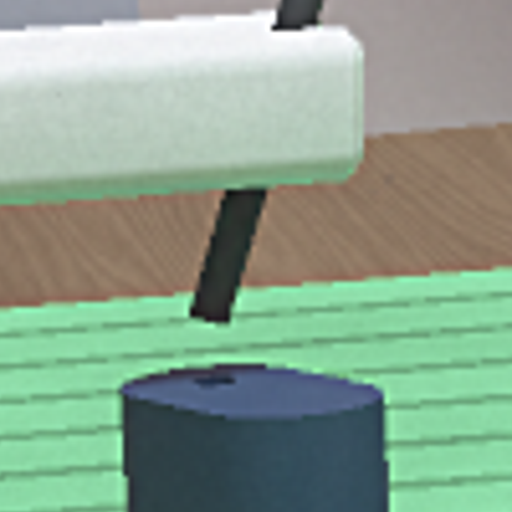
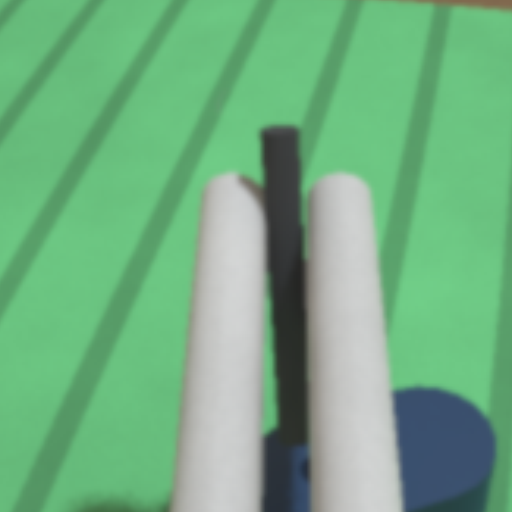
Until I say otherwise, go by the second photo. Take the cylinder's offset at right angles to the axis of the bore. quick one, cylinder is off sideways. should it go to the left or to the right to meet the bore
to the right
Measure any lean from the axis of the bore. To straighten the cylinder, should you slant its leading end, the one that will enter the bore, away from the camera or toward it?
away
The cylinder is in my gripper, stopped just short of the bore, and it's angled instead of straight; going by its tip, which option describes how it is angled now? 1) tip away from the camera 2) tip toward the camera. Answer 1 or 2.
2
